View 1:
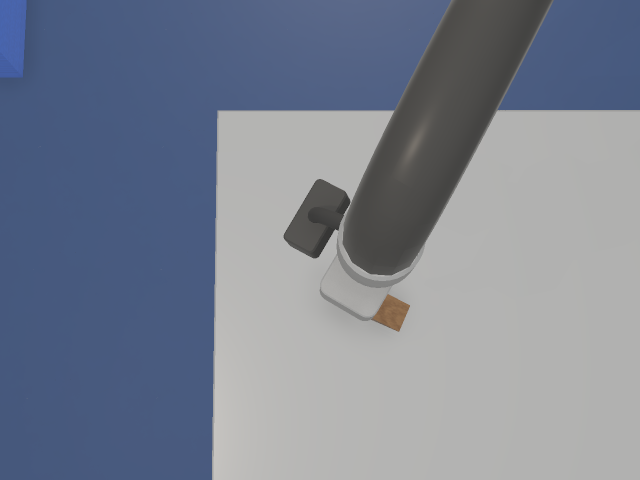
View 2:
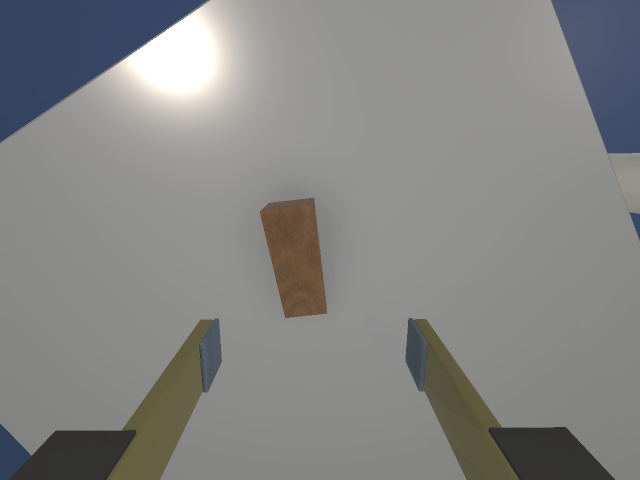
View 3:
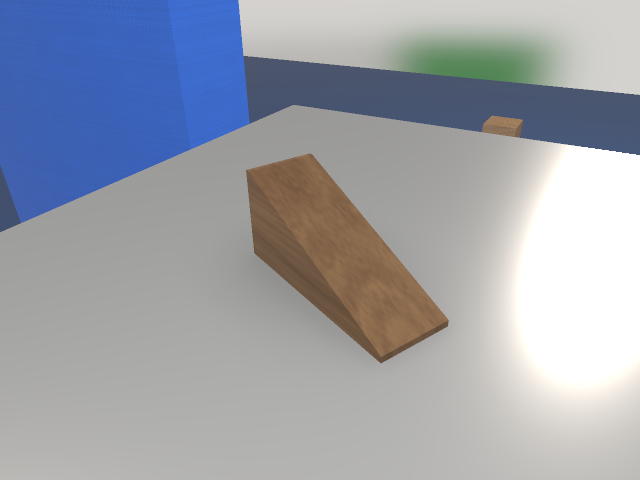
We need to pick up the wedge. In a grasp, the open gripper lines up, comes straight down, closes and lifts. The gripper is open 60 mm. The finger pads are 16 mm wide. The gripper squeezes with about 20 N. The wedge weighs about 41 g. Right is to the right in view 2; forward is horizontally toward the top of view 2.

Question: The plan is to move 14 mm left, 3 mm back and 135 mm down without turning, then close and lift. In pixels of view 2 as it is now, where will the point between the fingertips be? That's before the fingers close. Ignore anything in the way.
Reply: (294, 245)

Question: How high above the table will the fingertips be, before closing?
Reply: 11 mm

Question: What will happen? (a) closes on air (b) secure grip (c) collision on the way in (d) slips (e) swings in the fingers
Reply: b

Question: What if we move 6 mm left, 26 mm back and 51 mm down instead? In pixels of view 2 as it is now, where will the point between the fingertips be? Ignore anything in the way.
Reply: (301, 333)

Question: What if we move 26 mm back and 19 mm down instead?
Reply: (314, 375)

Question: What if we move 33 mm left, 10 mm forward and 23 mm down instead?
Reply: (228, 285)

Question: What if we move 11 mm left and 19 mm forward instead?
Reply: (278, 283)
